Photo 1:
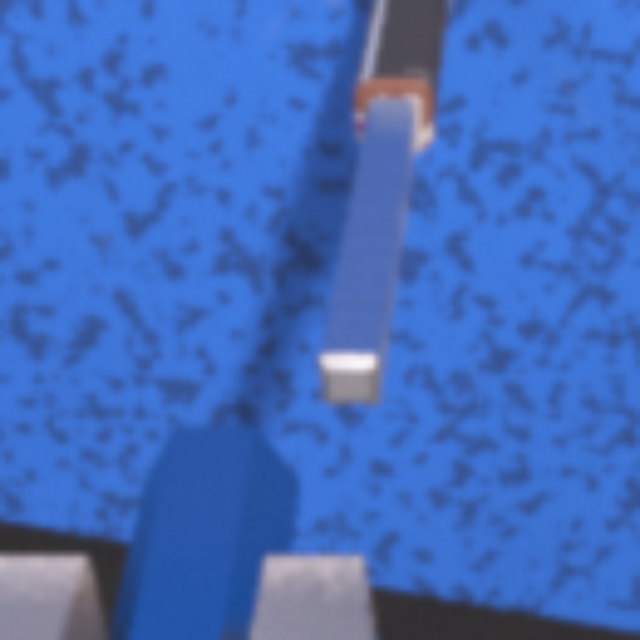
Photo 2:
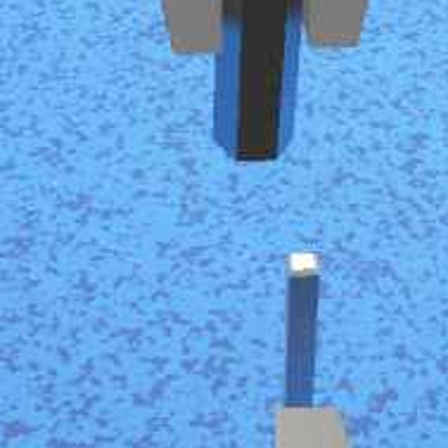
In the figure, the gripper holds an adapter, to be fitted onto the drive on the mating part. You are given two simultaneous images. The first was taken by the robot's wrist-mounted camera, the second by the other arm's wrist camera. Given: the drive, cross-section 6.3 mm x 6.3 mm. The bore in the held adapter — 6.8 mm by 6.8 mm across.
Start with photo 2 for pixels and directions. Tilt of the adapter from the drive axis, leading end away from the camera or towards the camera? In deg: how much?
1 degree away
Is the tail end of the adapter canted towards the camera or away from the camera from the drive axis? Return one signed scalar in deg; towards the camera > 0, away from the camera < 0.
1
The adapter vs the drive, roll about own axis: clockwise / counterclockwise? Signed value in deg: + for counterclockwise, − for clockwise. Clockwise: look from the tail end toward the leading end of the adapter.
1
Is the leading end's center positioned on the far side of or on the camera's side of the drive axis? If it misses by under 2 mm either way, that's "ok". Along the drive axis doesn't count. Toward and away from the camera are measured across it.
Far side
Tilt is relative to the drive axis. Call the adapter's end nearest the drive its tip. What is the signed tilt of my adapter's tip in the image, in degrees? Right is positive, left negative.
-2°
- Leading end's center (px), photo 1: x=223, y=479
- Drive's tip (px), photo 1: x=349, y=385
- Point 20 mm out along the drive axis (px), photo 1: x=331, y=495
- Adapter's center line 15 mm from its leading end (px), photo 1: x=205, y=580
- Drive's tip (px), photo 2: x=302, y=261
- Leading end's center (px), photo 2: x=253, y=141
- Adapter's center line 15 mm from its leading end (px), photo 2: x=256, y=69
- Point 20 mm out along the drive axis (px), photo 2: x=306, y=178
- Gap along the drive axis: 24.9 mm
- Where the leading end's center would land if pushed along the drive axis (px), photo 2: x=253, y=246
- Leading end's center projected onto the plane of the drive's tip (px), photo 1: x=256, y=341
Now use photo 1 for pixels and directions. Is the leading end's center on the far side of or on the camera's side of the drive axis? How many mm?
2.9 mm to the camera's side
